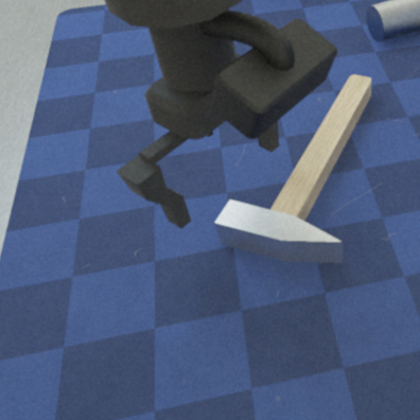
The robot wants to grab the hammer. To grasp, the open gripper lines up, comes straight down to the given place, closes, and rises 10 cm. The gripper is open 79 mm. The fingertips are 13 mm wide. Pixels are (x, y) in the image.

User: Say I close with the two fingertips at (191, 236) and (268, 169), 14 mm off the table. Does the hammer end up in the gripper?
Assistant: No
